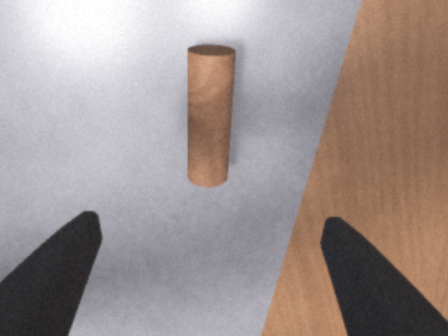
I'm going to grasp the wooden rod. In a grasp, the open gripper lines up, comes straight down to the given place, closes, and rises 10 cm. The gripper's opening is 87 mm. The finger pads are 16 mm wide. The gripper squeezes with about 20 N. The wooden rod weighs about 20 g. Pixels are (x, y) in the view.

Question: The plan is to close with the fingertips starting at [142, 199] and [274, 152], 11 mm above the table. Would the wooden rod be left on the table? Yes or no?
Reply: Yes
